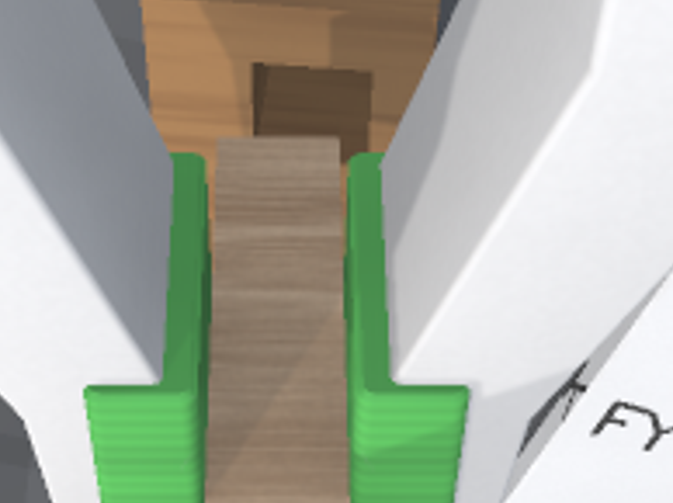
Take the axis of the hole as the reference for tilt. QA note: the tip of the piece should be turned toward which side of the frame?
Right

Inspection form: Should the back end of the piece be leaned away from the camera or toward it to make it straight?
The back end should be leaned 3° away from the camera.

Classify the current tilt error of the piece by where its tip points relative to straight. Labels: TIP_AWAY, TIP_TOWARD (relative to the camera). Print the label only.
TIP_AWAY

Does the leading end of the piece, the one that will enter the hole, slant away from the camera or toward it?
away

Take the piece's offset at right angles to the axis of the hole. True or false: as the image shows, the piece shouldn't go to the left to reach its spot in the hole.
True

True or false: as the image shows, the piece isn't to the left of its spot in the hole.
False

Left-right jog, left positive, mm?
-2 mm
